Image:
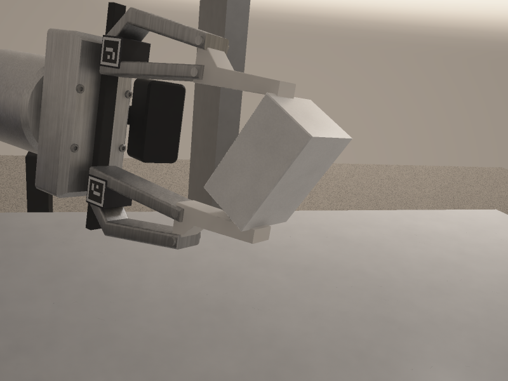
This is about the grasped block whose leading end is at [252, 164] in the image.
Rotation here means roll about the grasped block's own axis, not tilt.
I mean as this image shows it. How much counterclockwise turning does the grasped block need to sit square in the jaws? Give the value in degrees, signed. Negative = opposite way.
29
